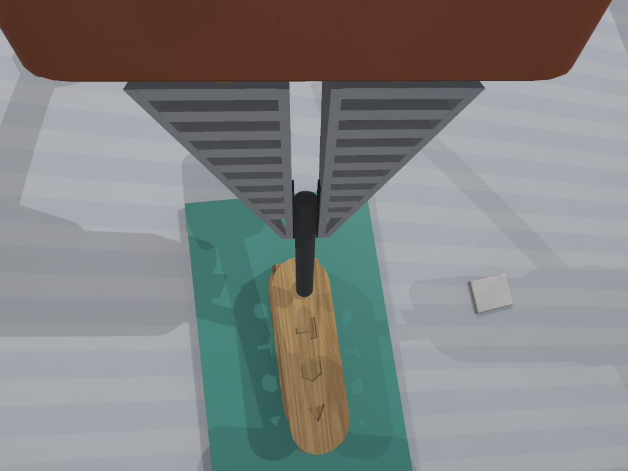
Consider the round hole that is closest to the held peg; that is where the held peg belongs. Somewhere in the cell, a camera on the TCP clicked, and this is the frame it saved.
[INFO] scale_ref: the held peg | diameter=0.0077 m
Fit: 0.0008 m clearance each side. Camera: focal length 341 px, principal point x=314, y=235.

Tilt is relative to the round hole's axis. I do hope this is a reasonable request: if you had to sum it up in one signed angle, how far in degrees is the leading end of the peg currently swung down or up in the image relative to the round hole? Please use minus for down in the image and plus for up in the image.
-32°

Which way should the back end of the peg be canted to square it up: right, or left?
It should be canted right.

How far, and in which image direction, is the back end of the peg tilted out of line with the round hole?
8° to the left
